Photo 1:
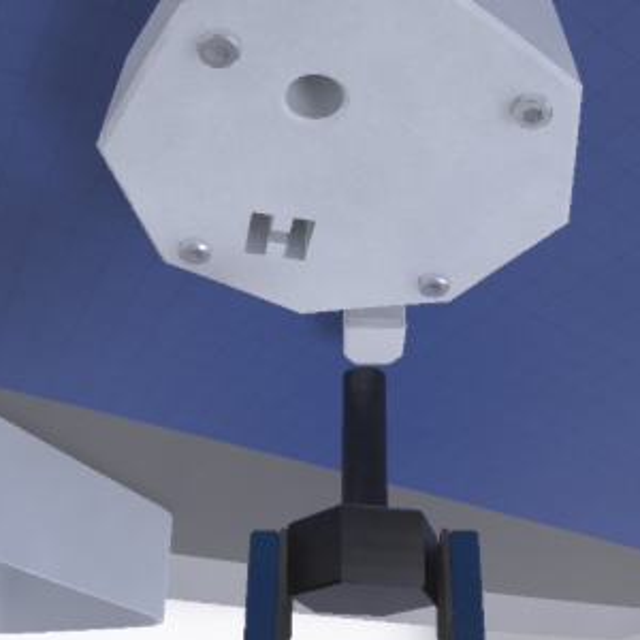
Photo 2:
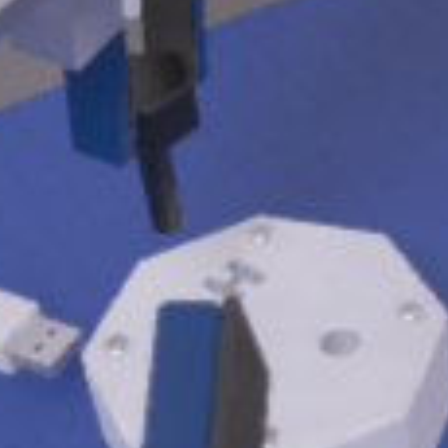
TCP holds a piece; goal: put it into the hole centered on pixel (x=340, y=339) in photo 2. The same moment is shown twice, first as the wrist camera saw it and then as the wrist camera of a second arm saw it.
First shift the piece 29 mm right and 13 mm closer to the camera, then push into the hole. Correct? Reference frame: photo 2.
Yes. It's already straight, so go ahead.
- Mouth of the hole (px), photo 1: (314, 100)
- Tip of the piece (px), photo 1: (364, 377)
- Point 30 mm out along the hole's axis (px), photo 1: (304, 268)
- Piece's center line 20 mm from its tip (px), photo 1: (364, 504)
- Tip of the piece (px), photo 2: (168, 223)
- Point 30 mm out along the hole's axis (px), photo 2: (323, 222)
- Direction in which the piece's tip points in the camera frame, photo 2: [0.03, 0.75, 0.66]
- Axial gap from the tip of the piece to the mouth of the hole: 26 mm
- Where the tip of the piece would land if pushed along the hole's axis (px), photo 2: (189, 320)
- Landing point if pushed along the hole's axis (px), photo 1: (363, 246)

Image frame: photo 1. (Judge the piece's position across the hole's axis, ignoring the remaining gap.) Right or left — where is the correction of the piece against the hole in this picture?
Left

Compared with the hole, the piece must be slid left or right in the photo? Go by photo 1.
Left
